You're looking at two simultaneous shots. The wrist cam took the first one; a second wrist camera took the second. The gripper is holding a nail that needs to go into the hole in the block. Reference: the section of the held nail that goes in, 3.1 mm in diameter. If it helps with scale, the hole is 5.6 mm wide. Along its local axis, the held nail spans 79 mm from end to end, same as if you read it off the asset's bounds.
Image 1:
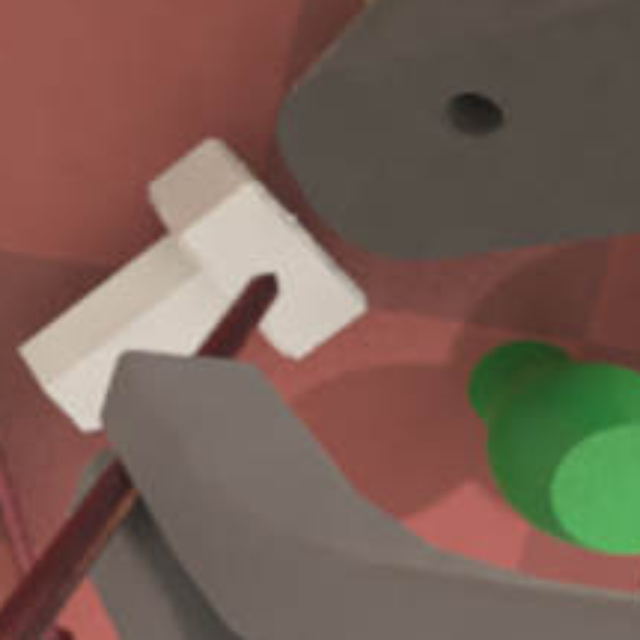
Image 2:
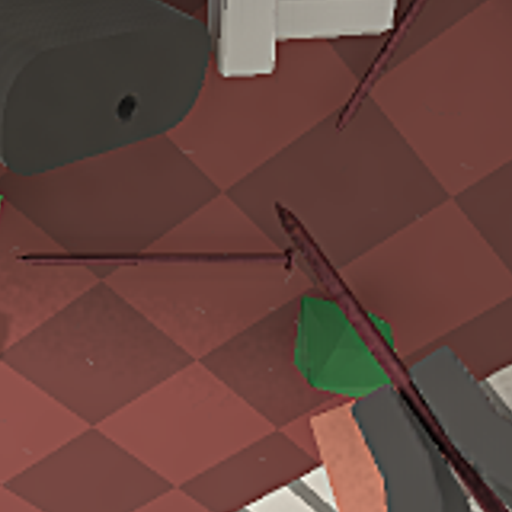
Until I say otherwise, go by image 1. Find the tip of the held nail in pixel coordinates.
[274, 273]
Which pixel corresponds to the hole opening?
[472, 116]
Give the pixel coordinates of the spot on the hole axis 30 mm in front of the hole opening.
[362, 268]
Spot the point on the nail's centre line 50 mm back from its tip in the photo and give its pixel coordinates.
[121, 484]
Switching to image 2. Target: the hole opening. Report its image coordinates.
[128, 107]
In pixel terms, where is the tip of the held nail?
[276, 203]
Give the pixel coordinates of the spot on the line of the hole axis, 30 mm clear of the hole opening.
[241, 178]
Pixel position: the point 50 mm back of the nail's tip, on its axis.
[446, 441]
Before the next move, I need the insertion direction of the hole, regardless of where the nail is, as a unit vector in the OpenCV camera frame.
[-0.66, -0.50, 0.55]
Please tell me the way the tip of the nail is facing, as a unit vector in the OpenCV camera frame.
[-0.37, -0.72, 0.59]
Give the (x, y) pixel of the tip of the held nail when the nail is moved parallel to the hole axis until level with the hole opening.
[141, 119]
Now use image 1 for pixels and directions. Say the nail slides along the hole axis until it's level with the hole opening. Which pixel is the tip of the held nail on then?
[411, 97]
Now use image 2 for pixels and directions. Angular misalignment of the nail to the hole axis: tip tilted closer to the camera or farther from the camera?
farther
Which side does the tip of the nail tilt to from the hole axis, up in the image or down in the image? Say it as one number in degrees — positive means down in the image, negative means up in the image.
-19.2
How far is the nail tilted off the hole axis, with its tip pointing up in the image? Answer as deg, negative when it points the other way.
+19.2
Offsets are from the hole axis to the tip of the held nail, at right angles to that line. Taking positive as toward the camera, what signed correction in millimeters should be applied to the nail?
+6.3 mm
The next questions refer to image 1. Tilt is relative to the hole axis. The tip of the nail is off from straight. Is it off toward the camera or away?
away
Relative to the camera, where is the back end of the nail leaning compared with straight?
Toward the camera
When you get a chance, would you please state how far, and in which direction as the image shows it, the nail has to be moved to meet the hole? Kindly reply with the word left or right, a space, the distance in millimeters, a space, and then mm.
right 6.0 mm
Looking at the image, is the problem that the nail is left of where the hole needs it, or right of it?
It's left of it.
